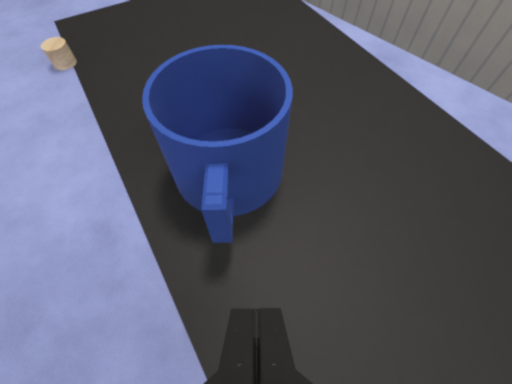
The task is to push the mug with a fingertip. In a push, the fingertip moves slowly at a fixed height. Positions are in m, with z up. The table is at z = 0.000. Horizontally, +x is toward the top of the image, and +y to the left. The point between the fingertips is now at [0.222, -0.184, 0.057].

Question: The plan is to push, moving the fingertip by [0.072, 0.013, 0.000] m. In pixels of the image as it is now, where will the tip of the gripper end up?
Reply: [230, 183]

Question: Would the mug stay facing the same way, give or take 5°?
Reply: Yes.
